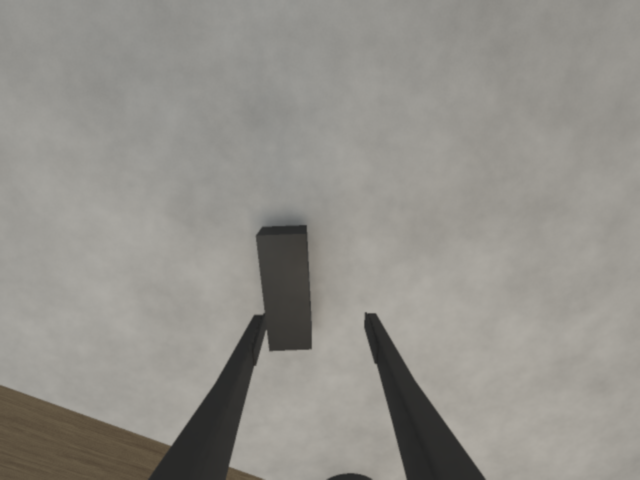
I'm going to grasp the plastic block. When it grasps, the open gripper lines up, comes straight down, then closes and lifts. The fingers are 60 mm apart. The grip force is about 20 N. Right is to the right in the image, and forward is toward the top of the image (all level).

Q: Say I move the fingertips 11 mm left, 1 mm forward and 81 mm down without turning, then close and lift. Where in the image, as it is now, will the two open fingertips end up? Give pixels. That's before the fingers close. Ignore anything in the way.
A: (269, 264) and (335, 264)

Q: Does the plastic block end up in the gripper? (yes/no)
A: no

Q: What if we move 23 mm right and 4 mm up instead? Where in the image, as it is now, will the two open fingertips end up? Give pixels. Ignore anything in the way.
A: (303, 324) and (403, 322)

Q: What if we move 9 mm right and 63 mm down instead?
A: (289, 274) and (360, 273)

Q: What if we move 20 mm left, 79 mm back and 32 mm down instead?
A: (255, 378) and (327, 377)

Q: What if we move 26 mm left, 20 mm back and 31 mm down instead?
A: (241, 318) and (321, 317)

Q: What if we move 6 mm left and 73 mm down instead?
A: (274, 270) and (342, 269)

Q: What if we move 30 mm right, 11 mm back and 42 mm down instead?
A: (315, 298) and (391, 297)

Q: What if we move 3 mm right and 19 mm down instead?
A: (275, 303) and (363, 302)

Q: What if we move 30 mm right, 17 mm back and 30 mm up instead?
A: (314, 383) and (429, 381)
